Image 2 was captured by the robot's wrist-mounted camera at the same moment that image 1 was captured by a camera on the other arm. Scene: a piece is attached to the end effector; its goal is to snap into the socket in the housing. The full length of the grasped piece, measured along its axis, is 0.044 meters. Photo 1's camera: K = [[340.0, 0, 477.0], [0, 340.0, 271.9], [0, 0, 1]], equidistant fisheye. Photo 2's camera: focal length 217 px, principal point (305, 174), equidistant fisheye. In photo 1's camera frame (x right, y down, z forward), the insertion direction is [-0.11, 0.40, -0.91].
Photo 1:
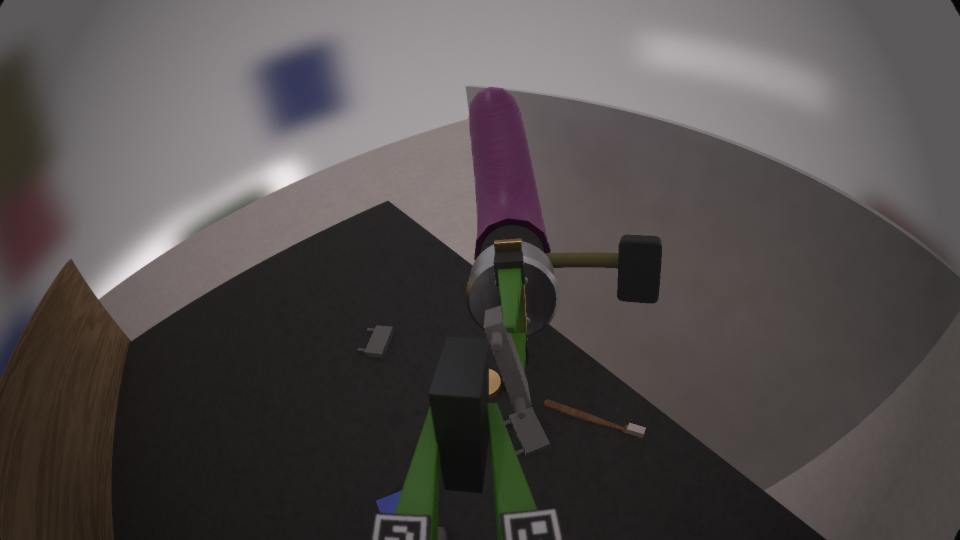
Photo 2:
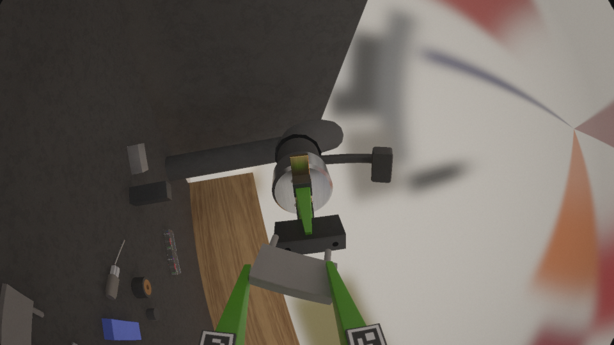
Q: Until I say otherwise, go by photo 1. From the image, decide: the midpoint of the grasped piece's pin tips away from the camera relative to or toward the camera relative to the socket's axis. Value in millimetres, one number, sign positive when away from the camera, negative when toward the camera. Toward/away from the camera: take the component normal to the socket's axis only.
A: 5.6
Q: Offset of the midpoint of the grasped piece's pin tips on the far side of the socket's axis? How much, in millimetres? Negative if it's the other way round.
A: 5.6
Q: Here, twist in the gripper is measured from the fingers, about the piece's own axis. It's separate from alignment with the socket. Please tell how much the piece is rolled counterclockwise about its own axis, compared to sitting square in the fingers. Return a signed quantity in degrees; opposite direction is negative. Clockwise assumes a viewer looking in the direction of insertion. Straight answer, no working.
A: -13
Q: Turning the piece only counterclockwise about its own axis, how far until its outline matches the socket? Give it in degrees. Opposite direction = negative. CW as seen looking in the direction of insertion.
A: 19
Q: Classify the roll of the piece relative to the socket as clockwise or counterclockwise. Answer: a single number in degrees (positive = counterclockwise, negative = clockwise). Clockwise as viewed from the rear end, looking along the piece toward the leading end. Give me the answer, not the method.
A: -19
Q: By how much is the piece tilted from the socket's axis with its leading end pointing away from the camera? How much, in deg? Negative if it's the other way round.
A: -13
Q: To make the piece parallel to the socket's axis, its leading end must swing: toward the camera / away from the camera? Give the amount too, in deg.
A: Away, 13 deg
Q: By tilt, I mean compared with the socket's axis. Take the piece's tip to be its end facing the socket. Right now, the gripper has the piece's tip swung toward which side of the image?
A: Right
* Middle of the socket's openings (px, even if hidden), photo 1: (469, 391)
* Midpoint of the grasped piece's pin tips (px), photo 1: (510, 383)
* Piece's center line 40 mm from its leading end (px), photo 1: (507, 350)
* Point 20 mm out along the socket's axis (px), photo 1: (475, 363)
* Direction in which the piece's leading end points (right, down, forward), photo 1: [-0.05, 0.19, -0.98]
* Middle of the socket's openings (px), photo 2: (311, 247)
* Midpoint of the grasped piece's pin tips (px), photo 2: (302, 243)
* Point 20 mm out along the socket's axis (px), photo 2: (314, 264)
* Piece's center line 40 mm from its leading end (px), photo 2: (291, 287)
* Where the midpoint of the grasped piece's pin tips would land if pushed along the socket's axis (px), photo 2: (301, 232)
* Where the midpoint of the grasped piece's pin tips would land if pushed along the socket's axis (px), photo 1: (508, 404)
